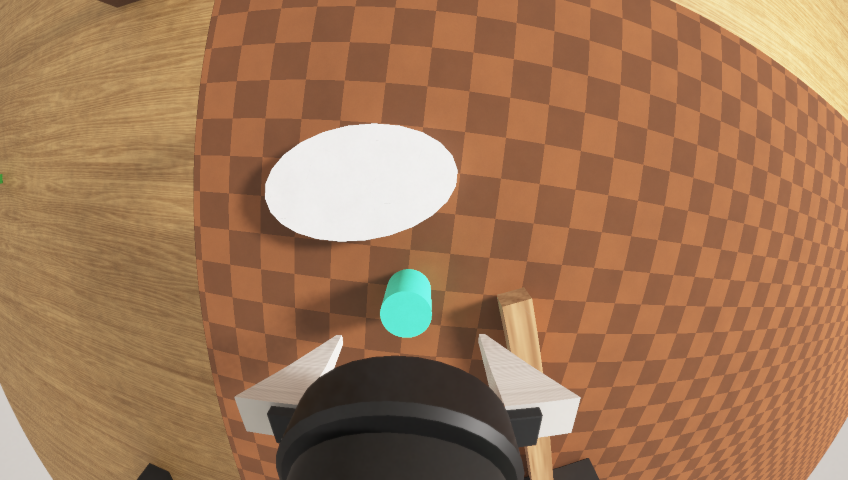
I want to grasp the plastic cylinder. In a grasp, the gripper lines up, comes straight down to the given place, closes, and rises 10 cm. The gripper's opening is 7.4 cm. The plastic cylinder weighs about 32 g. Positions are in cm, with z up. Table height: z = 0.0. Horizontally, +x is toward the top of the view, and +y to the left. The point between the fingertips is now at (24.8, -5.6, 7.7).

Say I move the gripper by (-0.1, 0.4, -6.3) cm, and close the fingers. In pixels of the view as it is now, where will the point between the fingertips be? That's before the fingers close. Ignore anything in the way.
(407, 296)

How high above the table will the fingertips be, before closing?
1.3 cm

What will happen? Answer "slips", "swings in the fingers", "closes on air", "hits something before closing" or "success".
success
